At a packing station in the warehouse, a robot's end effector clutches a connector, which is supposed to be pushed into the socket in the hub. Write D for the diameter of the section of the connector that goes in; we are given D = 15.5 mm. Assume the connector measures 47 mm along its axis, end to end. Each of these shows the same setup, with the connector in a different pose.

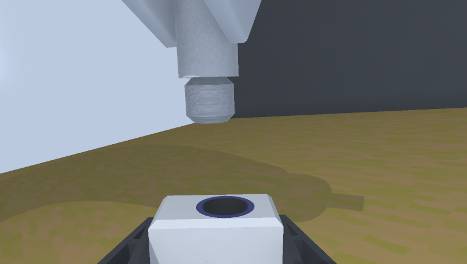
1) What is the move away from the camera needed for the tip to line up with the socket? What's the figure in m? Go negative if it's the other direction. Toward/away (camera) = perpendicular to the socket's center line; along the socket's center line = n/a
-0.0016
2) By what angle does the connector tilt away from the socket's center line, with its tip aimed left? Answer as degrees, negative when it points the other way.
-2
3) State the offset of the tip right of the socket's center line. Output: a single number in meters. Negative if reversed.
-0.0044
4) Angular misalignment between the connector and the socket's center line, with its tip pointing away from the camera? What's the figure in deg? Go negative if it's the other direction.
0
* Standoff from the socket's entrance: 0.0284 m

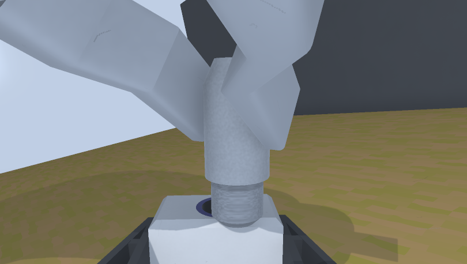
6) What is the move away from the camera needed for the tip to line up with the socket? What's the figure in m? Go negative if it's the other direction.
0.0116
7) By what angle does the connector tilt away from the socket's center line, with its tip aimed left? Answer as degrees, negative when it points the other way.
0
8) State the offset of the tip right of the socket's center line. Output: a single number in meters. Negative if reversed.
0.0038
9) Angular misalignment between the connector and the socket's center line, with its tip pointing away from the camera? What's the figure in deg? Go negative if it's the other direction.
0
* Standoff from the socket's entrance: 0.0002 m

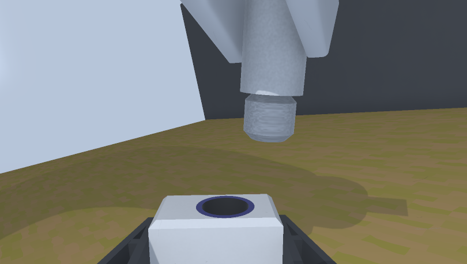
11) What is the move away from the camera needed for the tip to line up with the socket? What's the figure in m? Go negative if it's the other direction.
0.0037
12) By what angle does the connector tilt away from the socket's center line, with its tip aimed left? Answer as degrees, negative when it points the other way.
3
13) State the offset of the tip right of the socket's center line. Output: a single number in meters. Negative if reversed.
0.0136
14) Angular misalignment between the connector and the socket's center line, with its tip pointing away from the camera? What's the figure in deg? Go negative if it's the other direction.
2
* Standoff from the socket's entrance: 0.0237 m

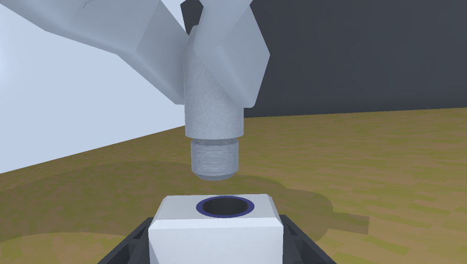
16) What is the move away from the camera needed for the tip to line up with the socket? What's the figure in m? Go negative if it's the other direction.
-0.0013
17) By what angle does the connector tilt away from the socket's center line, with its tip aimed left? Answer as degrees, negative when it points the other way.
0
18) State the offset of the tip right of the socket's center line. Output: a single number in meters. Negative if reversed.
-0.0033
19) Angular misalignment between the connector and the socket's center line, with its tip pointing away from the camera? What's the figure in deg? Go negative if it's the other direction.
0
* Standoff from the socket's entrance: 0.0102 m

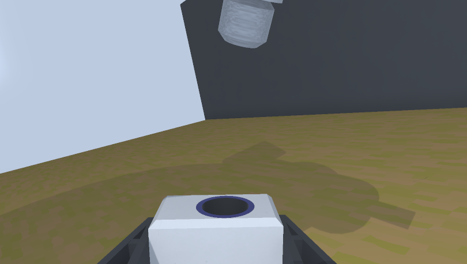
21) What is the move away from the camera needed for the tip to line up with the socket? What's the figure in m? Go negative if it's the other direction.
-0.0032
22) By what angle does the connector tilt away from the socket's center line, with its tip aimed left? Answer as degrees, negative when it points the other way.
12
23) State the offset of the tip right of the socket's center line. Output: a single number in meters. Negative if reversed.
0.0052
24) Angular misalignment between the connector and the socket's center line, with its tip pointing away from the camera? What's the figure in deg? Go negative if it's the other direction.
17
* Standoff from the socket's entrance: 0.0530 m

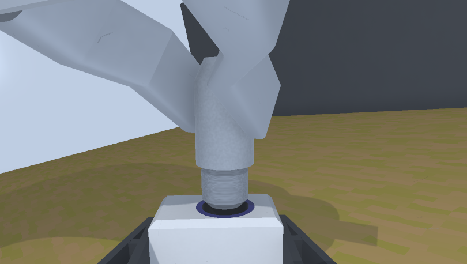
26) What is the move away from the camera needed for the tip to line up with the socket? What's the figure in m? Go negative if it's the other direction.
0.0001
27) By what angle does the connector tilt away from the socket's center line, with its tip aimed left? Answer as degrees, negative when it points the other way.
0
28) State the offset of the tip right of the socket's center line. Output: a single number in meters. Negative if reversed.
0.0000
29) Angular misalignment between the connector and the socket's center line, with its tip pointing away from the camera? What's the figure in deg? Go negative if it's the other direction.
0
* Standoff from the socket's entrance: 0.0010 m

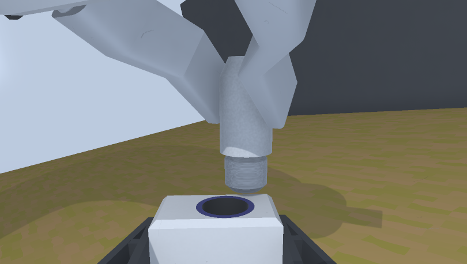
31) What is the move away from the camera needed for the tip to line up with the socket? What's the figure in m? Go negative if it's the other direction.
-0.0119
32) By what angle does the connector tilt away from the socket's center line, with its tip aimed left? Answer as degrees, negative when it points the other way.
0
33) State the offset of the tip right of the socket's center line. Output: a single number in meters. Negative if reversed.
0.0072
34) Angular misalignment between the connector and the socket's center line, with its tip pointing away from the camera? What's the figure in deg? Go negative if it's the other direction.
0
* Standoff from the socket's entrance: 0.0021 m

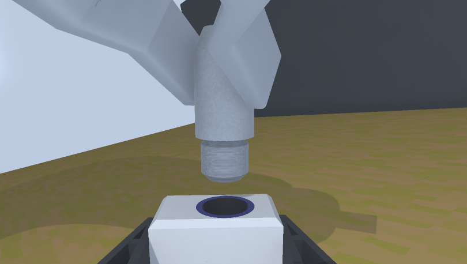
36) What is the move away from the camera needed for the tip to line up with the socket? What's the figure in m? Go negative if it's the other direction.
0.0000
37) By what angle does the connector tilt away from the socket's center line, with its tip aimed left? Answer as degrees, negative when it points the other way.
0
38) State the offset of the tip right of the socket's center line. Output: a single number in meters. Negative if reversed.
0.0000
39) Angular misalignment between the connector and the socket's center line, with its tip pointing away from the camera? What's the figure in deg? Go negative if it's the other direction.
0
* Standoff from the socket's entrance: 0.0099 m
